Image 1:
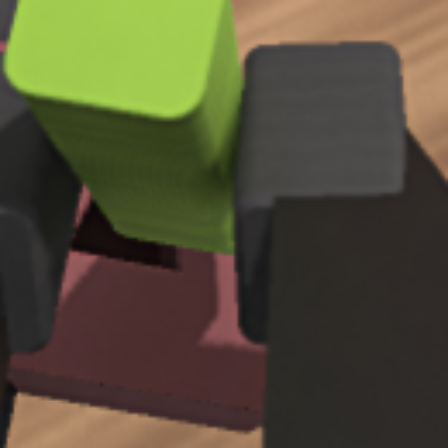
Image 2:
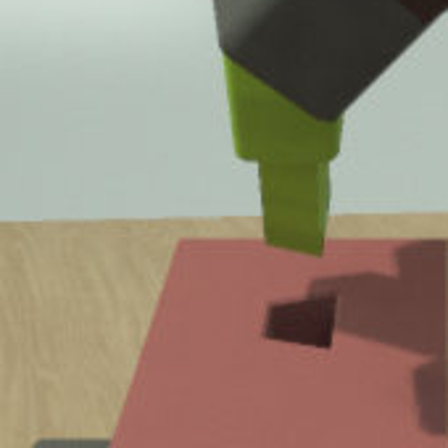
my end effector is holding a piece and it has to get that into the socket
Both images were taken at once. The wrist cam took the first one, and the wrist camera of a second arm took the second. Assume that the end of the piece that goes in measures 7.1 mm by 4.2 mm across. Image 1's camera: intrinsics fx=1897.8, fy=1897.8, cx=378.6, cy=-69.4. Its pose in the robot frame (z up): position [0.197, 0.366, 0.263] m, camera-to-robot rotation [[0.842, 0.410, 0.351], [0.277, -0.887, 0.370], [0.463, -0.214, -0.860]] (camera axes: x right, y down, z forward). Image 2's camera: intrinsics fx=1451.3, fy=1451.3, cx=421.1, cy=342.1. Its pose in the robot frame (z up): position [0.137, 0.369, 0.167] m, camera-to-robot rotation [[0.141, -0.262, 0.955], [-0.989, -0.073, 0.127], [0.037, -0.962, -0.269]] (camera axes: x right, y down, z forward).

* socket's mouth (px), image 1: (127, 224)
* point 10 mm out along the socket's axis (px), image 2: (294, 193)
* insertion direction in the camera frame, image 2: [0.00, 0.85, 0.52]
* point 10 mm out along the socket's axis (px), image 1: (142, 197)
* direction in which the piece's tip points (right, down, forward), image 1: [-0.01, 0.35, 0.94]
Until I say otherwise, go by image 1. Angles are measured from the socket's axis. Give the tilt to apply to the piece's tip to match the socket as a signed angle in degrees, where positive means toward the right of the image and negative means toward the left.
-12°
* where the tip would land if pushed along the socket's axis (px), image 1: (183, 231)
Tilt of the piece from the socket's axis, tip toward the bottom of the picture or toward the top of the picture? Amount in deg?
1 degree down
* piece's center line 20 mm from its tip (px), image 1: (164, 142)
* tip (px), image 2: (297, 227)
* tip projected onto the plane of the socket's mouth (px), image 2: (301, 293)
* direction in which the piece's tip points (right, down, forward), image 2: [0.00, 0.73, 0.68]
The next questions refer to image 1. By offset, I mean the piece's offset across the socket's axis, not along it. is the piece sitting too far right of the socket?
yes
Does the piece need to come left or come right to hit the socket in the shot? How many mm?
Left, 4 mm
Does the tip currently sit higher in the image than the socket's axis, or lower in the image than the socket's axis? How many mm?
0 mm
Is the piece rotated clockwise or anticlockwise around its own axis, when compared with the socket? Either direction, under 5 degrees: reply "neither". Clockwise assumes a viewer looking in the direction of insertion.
neither
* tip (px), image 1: (193, 216)
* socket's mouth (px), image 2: (301, 318)
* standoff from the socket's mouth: 5 mm
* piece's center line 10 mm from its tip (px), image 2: (289, 111)
